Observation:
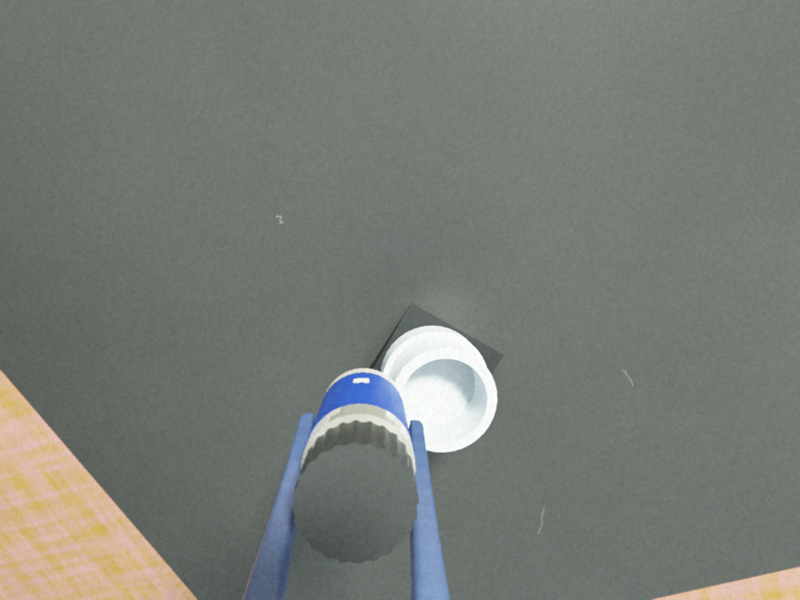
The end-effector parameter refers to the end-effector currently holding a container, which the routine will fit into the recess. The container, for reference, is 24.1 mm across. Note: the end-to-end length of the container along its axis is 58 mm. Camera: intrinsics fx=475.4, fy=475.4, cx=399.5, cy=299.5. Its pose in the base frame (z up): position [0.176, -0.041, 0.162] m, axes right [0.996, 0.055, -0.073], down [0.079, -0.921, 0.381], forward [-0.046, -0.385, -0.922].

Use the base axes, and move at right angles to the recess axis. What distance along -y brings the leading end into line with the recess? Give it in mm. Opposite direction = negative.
0.2
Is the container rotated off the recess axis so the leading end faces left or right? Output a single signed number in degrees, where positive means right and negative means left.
1
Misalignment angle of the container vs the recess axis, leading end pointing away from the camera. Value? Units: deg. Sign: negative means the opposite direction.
2
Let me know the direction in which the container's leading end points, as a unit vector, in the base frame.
[-0.11, -0.31, -0.95]
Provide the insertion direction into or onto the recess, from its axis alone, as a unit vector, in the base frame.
[-0.14, -0.27, -0.95]
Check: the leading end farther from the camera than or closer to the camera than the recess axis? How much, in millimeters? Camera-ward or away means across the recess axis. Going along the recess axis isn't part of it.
Closer, 7.7 mm
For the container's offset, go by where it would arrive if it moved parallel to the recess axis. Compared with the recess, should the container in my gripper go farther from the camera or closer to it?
It should go farther from the camera.
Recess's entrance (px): [444, 401]
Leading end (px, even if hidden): [363, 406]
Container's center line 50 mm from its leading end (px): [357, 484]
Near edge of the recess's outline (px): [433, 360]
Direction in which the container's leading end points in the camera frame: [-0.05, -0.09, 0.99]
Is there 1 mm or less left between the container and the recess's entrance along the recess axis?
No
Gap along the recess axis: 5.2 mm
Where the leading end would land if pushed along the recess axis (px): [363, 400]
